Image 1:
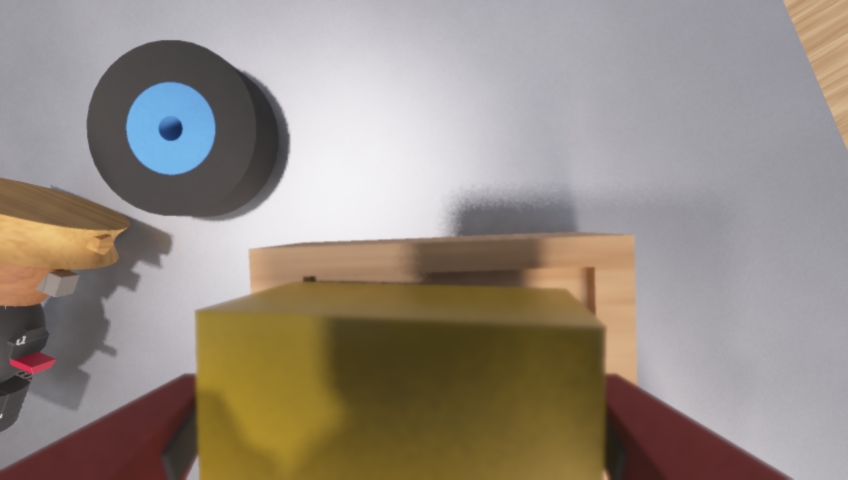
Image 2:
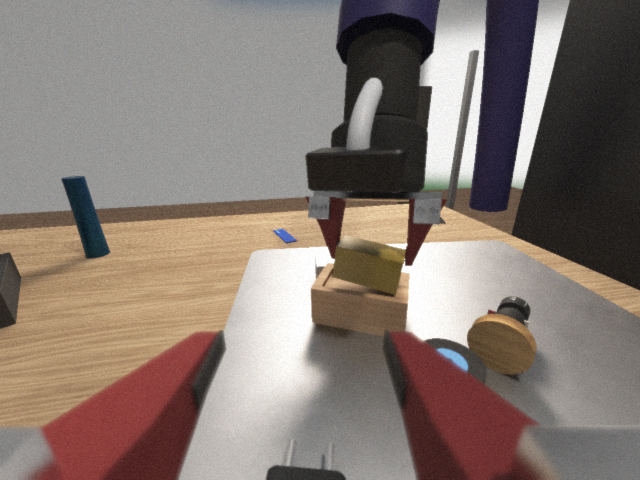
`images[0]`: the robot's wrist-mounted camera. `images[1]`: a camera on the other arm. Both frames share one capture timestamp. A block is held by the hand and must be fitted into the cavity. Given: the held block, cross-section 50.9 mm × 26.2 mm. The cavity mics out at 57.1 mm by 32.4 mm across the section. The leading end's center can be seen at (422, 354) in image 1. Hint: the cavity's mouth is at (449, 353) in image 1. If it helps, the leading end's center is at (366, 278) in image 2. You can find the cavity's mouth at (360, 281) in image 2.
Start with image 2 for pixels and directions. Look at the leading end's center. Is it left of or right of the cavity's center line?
right
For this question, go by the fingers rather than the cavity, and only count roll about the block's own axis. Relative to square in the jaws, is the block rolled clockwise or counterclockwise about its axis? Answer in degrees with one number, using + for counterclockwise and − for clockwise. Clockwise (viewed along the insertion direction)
0
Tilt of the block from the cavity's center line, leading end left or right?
left
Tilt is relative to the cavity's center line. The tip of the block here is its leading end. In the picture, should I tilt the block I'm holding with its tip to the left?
No
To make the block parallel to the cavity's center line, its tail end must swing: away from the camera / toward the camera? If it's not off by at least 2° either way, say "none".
none
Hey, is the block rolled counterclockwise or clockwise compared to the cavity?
clockwise
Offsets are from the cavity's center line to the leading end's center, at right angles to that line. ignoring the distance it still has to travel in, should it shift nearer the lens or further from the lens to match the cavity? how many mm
further from the lens, 2.1 mm
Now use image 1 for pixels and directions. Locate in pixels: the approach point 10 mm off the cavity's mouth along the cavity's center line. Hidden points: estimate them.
(450, 371)
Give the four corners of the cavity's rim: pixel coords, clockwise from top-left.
(302, 276), (594, 266), (598, 432), (310, 436)
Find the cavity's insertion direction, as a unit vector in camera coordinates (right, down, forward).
[0.05, -0.04, 1.00]
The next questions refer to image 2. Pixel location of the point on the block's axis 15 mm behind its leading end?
(369, 262)
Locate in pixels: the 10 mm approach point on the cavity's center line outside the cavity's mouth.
(360, 270)
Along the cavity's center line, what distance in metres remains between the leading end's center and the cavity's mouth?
0.0046 m
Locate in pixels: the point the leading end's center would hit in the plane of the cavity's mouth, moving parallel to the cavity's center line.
(365, 283)
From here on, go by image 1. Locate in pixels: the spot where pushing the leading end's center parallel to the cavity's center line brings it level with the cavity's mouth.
(423, 347)
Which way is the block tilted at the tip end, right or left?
Right
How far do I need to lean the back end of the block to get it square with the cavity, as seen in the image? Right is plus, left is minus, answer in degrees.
7°
